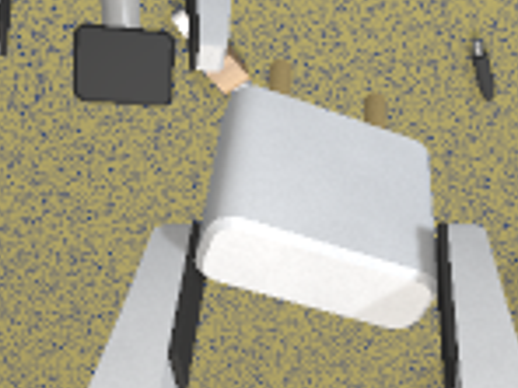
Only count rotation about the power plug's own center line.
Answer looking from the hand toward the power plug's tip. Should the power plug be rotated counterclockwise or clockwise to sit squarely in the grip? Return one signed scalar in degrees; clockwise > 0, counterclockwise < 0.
-23
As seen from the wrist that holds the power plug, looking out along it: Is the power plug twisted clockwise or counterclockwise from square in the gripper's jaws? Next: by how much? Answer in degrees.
23° clockwise
